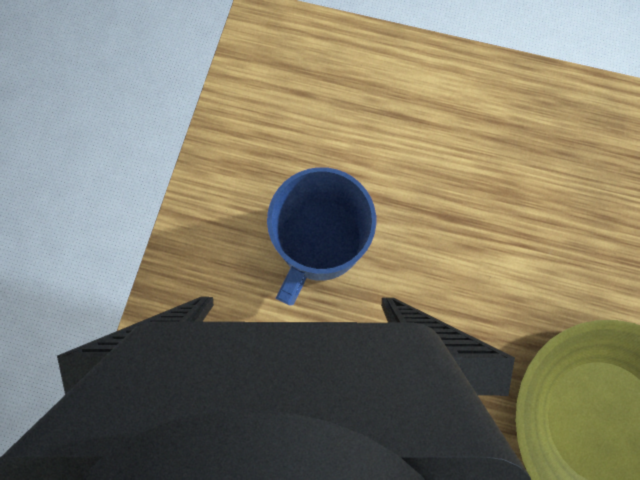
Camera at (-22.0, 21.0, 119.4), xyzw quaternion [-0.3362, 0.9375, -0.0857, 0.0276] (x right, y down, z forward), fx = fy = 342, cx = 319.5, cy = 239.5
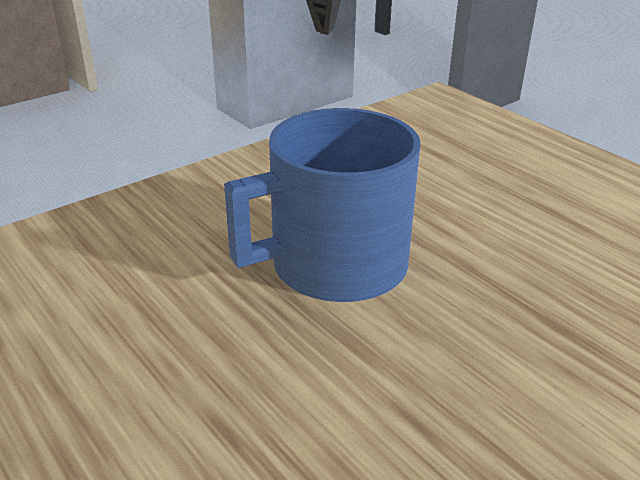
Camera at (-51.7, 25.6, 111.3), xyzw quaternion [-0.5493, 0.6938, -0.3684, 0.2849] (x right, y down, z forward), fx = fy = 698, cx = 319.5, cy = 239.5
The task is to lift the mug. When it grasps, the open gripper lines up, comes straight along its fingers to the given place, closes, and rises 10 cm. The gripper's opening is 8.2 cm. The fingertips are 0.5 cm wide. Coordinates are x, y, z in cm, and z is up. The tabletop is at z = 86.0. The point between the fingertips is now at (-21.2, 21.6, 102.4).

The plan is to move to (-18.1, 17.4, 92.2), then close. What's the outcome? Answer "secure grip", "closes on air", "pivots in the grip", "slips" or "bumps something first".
bumps something first

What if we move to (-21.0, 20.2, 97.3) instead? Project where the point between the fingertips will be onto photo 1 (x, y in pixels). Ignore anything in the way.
(313, 282)

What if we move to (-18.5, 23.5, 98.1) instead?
(247, 297)
